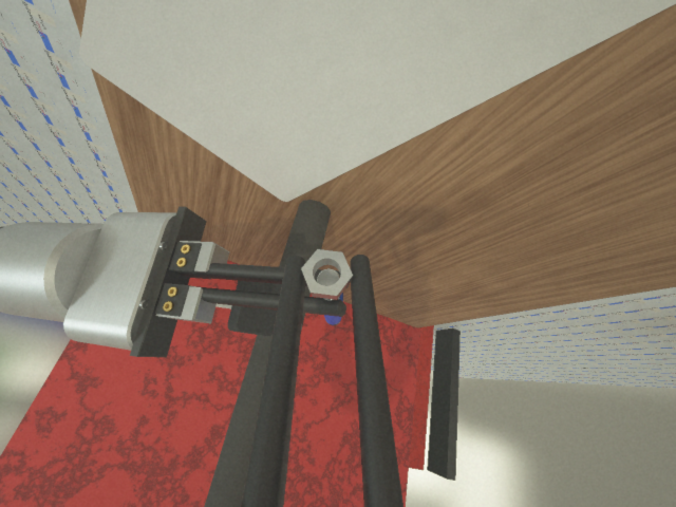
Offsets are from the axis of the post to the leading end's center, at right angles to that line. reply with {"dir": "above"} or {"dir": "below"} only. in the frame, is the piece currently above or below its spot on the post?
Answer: {"dir": "below"}
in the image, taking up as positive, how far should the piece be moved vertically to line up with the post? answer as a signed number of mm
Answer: +1.5 mm
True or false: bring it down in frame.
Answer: False
